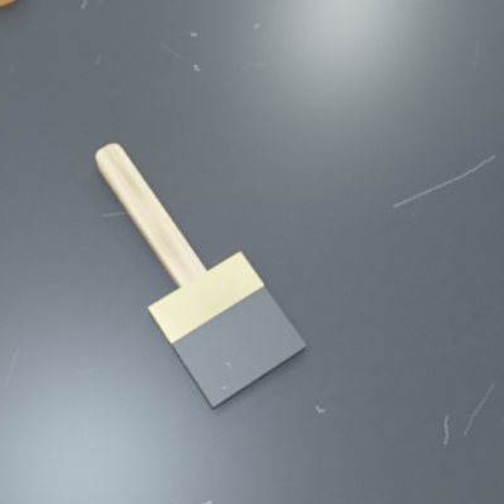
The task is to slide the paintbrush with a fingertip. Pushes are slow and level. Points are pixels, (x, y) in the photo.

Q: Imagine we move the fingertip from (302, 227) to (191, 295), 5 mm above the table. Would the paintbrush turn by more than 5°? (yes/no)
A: no
